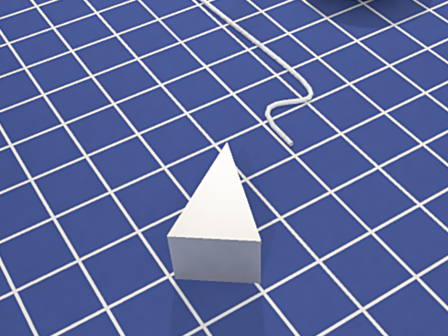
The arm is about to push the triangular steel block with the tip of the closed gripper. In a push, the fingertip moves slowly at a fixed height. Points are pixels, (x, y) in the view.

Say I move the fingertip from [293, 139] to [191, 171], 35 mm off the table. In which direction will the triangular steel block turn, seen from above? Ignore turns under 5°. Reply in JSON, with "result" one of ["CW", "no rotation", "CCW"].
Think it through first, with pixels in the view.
In the view, it goes mostly left.
The center of mass is at [220, 226]. Projected to the push's height, it's at [218, 209].
The push's line passes above the center of mass.
Pushing left, above the center of mass, turns it counterclockwise.
Answer: {"result": "CCW"}
